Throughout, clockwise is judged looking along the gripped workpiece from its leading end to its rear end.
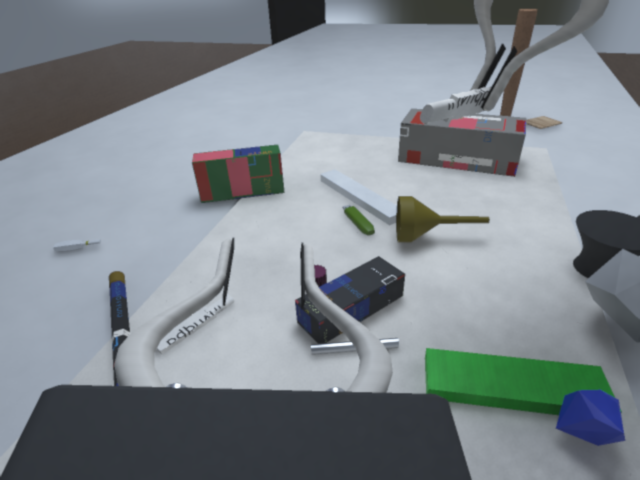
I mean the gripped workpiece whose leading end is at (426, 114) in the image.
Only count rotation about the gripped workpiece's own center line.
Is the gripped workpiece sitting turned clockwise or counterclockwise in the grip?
Clockwise
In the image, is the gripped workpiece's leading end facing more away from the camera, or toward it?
Toward
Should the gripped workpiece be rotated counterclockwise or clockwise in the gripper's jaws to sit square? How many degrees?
Counterclockwise, 9.8 degrees
